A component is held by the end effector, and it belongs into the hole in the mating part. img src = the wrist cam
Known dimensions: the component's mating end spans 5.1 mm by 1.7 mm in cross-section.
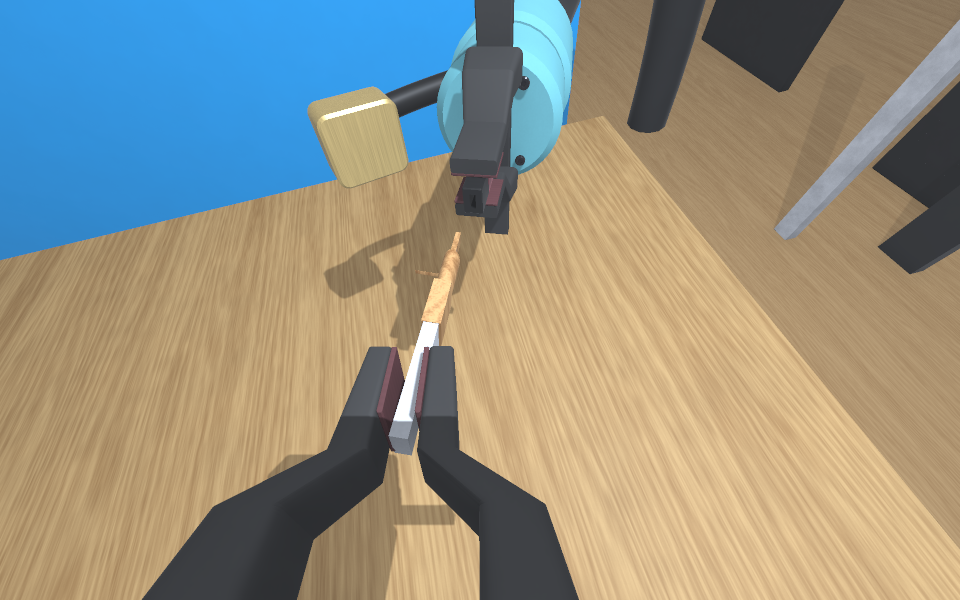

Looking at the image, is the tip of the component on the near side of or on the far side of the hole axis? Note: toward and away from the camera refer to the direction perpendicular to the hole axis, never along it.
Far side
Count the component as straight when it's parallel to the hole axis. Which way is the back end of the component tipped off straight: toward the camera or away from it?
The back end is tipped toward the camera.
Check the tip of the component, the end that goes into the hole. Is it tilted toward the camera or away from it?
Away from it
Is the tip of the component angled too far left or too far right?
Too far left
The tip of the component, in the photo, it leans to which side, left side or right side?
left
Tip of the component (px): (458, 237)
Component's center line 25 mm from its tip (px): (443, 289)
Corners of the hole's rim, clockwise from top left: (469, 194), (475, 195), (476, 208), (470, 208)
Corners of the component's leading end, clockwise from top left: (455, 231), (460, 232), (460, 243), (455, 242)
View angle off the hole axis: 37°
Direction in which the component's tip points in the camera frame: [0.13, -0.75, 0.65]
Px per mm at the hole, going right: 2.8
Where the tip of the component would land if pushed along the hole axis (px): (464, 217)
